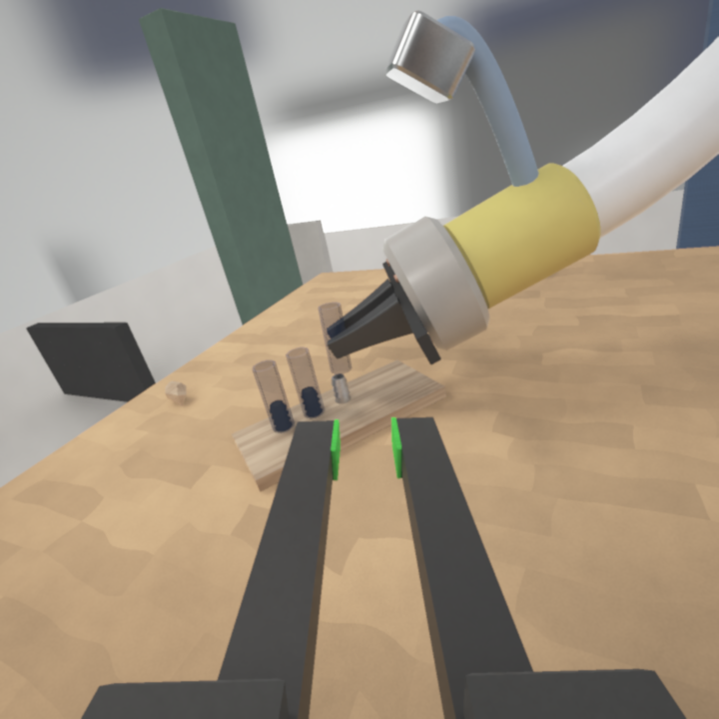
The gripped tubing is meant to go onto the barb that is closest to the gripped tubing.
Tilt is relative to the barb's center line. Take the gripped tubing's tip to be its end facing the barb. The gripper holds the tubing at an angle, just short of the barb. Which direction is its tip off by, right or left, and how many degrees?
Left, 3 degrees
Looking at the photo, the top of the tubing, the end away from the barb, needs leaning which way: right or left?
left
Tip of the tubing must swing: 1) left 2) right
2
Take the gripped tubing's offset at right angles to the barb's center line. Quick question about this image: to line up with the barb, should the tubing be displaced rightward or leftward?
It should be displaced leftward.
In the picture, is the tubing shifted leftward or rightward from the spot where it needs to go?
It's shifted rightward.
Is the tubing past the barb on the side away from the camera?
Yes
